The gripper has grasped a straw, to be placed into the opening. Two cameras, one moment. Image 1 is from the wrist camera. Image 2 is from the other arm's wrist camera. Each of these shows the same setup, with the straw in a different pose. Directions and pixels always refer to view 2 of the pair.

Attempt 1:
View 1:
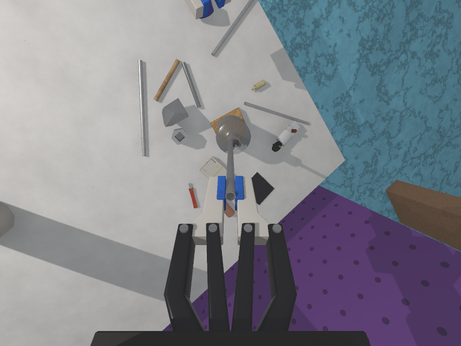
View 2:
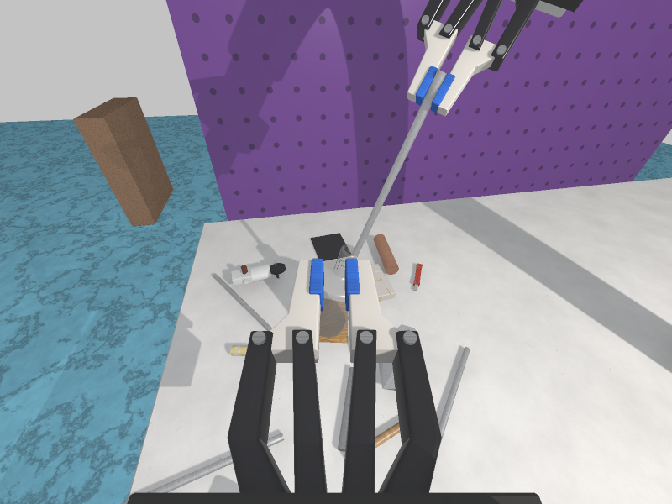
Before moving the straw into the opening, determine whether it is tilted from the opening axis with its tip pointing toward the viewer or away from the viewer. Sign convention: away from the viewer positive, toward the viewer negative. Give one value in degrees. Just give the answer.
1
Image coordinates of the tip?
(355, 253)
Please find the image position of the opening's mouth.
(350, 250)
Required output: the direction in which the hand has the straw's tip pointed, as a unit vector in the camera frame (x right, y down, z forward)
[-0.29, 0.70, 0.65]

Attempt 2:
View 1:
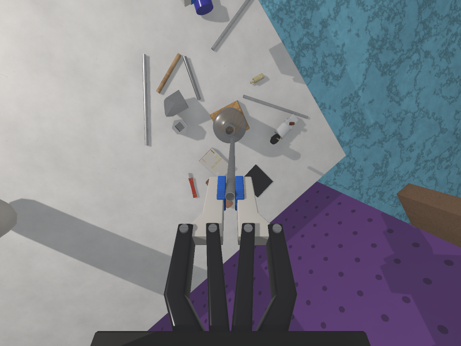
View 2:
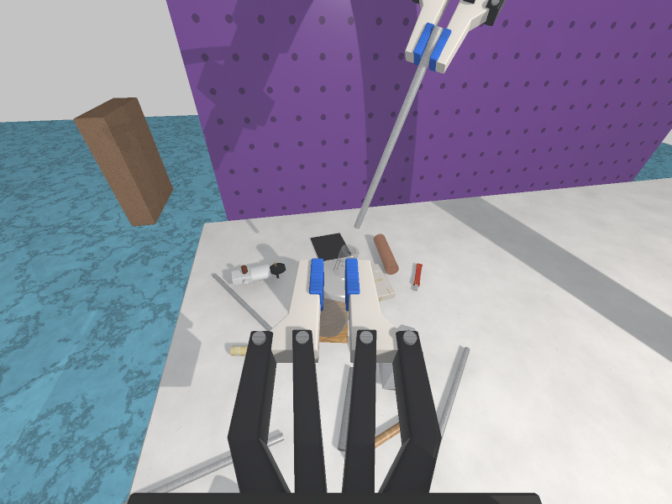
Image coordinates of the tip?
(356, 227)
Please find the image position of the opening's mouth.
(350, 250)
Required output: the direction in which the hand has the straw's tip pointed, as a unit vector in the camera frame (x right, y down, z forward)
[-0.28, 0.73, 0.62]
